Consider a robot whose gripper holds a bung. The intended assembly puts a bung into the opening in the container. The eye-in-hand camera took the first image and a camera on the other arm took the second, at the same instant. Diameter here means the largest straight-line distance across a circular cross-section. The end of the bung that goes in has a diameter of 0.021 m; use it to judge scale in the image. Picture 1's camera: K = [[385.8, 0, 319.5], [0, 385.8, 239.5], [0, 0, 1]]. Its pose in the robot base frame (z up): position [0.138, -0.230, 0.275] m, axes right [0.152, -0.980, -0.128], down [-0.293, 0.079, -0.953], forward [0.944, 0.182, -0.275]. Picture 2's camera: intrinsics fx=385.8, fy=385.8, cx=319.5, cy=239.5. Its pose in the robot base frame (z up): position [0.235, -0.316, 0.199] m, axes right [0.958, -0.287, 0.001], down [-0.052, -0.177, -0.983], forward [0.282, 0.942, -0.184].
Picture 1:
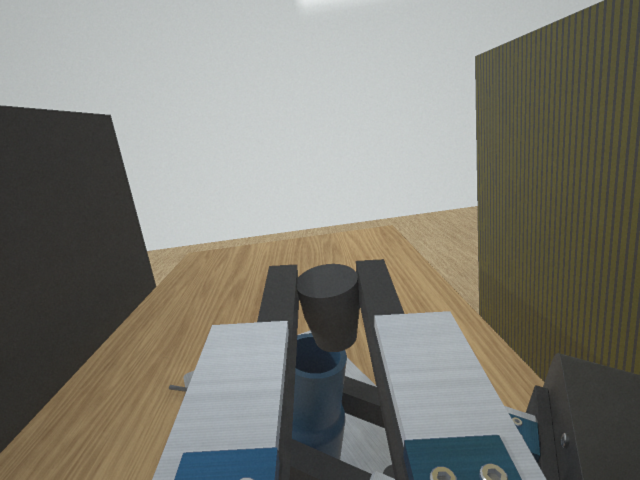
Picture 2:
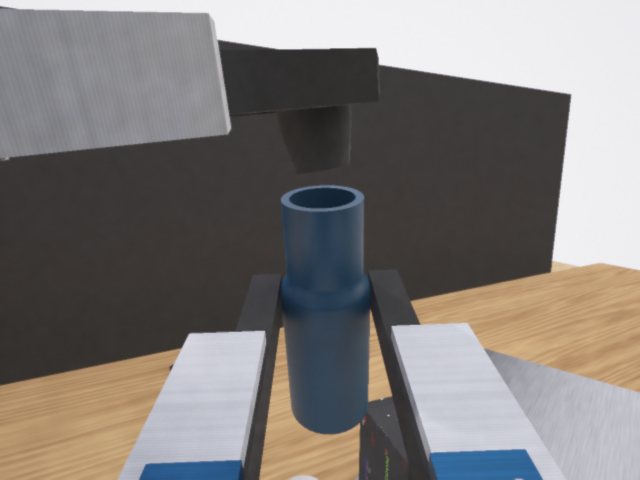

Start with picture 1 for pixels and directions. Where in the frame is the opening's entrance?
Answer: x=313, y=354
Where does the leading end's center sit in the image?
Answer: x=336, y=337
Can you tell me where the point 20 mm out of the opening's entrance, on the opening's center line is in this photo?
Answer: x=317, y=312
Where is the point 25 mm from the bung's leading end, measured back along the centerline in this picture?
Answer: x=326, y=282
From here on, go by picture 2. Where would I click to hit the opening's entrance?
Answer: x=322, y=197
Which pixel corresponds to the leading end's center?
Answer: x=322, y=169
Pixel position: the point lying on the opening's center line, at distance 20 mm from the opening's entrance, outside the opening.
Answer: x=320, y=134
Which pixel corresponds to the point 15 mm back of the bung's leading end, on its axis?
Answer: x=314, y=116
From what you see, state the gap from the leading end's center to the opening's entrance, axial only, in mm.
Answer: 11.4 mm
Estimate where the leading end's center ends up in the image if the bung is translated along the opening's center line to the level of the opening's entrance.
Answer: x=323, y=206
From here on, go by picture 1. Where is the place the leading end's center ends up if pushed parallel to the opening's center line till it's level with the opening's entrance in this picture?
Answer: x=333, y=361
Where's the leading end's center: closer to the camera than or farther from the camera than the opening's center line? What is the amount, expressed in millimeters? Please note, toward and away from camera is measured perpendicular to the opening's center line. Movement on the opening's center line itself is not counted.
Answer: Closer, 2.8 mm
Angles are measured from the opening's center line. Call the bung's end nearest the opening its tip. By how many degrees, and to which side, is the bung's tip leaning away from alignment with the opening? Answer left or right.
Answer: 12.5 degrees, right
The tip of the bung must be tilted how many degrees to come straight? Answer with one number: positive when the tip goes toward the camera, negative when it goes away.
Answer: +3.0°
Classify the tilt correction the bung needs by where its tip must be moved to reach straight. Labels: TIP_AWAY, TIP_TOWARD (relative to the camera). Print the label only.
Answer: TIP_TOWARD
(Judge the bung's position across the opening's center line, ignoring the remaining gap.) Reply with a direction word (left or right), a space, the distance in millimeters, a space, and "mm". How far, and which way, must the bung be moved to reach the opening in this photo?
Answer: left 8.2 mm
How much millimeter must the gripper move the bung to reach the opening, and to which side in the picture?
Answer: 8.2 mm to the left
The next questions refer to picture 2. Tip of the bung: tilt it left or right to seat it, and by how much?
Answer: Left by 7.2°
